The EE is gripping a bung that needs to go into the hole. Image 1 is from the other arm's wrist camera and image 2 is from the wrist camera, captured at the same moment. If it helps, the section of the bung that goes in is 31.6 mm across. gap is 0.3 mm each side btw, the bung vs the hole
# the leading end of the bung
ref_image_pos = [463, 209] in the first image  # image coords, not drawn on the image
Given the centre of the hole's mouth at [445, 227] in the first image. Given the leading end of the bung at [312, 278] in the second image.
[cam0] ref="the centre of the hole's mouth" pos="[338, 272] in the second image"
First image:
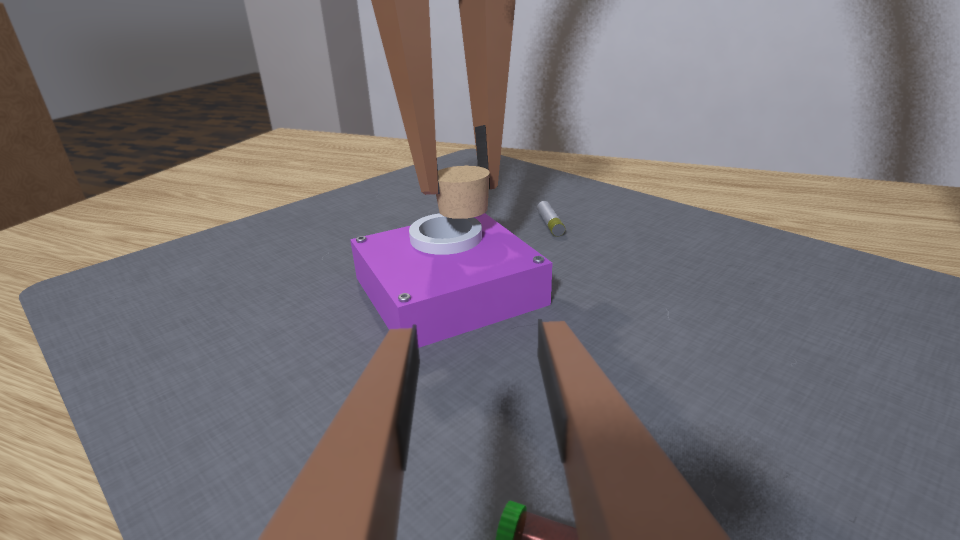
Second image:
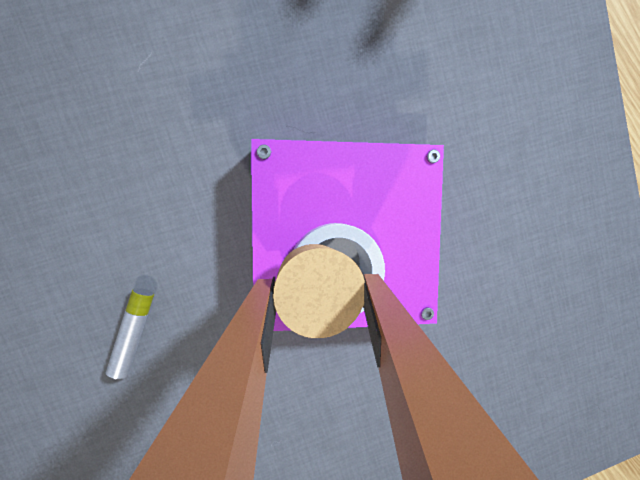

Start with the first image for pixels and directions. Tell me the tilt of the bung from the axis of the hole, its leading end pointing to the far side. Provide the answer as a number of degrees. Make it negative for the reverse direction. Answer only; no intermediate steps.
-3

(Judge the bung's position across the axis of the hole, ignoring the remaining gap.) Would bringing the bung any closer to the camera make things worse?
No

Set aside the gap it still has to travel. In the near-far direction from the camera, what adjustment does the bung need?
Move it nearer the camera.

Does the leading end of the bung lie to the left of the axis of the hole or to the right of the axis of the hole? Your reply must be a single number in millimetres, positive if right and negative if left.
11.4

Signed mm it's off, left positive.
-11.4 mm
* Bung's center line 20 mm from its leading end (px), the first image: [461, 177]
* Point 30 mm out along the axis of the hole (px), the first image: [442, 179]
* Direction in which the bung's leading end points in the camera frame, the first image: [0.05, 0.89, 0.45]
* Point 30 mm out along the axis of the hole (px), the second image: [354, 288]
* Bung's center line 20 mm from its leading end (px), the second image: [319, 292]
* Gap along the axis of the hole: 8.3 mm
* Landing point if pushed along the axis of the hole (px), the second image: [310, 274]
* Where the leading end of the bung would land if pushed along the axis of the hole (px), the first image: [464, 222]
